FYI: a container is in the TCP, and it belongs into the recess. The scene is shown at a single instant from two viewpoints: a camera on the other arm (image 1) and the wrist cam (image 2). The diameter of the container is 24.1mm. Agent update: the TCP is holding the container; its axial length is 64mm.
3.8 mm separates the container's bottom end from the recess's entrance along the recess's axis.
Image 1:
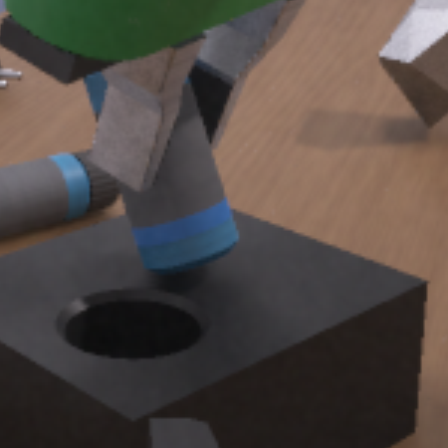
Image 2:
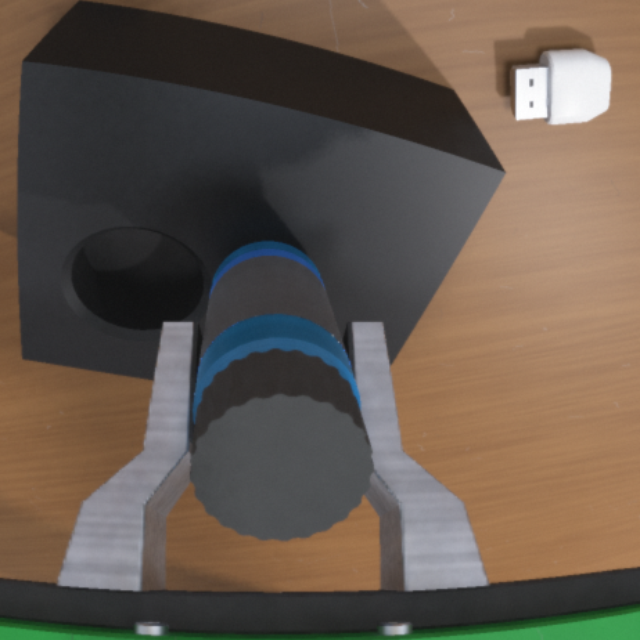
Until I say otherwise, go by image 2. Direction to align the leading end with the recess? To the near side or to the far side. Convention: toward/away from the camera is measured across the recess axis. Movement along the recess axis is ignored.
Far side

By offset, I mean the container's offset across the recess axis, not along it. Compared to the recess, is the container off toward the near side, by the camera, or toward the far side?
Toward the near side, 6.0 mm.

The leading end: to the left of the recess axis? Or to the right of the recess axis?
Right

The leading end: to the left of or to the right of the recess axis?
Right

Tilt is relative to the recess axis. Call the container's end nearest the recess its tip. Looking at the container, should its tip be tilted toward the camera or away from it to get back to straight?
toward

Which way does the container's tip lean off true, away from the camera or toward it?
Away

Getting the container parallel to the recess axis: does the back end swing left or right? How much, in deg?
Right, 2°

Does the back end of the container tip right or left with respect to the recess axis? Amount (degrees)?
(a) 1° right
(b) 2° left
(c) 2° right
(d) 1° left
b
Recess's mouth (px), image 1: (132, 321)
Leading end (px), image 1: (193, 259)
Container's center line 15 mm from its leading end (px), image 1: (174, 201)
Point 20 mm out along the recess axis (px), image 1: (131, 239)
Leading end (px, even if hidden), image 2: (267, 292)
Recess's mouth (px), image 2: (135, 288)
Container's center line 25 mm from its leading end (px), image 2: (271, 341)
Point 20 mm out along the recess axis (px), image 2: (122, 354)
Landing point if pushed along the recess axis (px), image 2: (266, 280)
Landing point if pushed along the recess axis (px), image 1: (193, 273)

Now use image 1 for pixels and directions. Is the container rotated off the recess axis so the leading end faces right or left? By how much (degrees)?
Right, 18°
